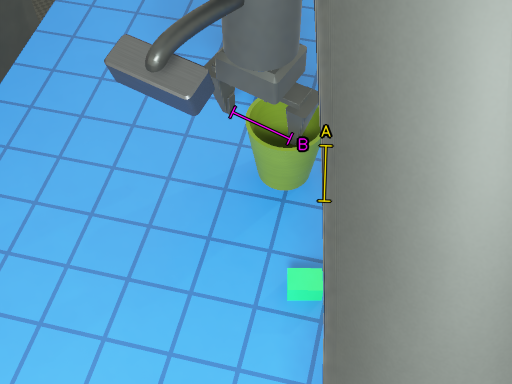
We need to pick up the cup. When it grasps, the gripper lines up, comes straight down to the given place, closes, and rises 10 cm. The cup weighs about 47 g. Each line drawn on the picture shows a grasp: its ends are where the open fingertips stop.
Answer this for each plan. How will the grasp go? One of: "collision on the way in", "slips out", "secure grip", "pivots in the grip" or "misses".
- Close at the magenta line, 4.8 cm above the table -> secure grip
